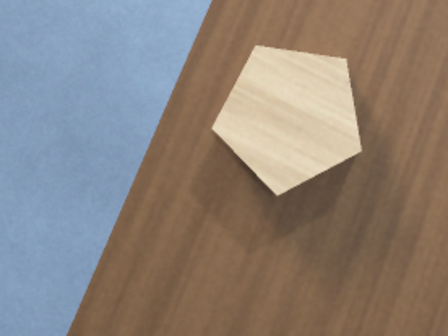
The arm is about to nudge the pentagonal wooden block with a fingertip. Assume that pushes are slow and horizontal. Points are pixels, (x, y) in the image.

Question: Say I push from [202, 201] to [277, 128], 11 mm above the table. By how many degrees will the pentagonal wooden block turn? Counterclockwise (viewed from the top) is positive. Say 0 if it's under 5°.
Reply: 0
